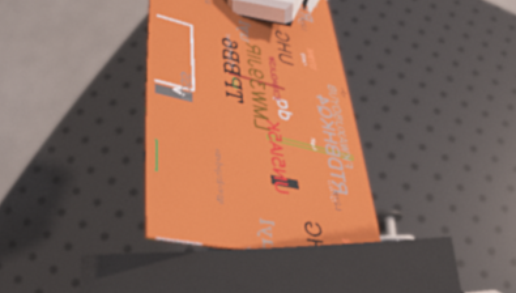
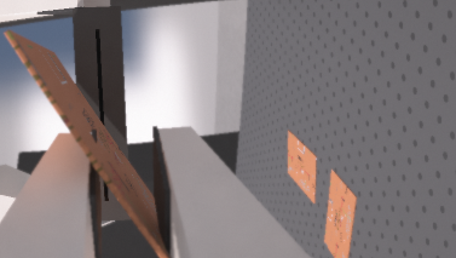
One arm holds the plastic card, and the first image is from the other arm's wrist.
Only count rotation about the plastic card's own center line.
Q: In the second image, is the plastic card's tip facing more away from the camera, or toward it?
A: Away
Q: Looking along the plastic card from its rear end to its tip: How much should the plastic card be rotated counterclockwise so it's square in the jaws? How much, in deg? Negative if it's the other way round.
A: -31
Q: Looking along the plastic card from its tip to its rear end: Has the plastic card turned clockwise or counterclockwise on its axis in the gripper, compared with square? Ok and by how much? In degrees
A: Clockwise, 31°
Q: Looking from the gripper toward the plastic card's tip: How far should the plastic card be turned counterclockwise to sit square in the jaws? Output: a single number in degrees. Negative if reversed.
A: -31
